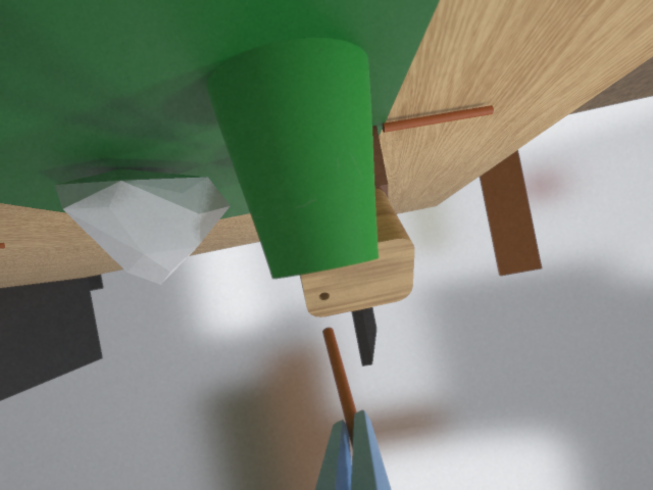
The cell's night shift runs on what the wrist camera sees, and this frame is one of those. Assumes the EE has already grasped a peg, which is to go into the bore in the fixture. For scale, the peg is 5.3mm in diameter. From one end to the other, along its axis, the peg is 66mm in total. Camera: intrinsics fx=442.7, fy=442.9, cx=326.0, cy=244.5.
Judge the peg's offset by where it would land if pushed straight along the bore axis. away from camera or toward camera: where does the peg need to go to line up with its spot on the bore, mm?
away from camera, 6.3 mm
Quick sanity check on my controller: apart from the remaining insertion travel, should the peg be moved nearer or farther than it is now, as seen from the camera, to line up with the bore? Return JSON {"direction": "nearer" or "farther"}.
{"direction": "farther"}
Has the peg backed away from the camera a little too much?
No
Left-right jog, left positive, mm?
-2.5 mm
